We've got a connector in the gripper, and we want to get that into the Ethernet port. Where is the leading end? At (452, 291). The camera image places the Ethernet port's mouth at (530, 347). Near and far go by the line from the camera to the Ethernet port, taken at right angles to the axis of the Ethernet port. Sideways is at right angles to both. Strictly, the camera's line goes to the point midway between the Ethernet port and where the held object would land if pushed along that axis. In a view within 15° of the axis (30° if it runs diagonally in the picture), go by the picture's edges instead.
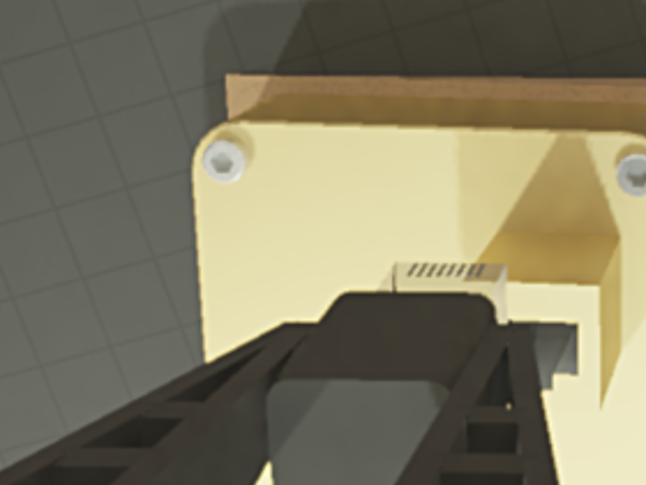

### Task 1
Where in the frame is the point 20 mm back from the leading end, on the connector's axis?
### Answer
(403, 381)
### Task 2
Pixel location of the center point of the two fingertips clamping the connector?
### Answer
(407, 342)
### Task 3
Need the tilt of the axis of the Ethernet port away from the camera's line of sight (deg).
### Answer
28
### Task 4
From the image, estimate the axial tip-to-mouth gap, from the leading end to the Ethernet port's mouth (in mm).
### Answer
22.2
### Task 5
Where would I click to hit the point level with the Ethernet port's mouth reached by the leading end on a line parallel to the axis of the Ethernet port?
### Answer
(504, 219)
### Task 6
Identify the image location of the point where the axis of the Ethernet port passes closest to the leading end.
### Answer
(483, 438)
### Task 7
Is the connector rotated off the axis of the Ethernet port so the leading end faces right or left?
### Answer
Left
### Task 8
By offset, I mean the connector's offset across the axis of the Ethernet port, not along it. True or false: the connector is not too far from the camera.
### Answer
True
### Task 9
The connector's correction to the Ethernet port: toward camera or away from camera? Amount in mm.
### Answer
Away from camera, 12.8 mm.
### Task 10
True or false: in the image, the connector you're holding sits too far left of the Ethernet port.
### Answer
True
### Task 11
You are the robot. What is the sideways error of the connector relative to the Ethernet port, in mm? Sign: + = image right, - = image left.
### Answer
-11.0 mm
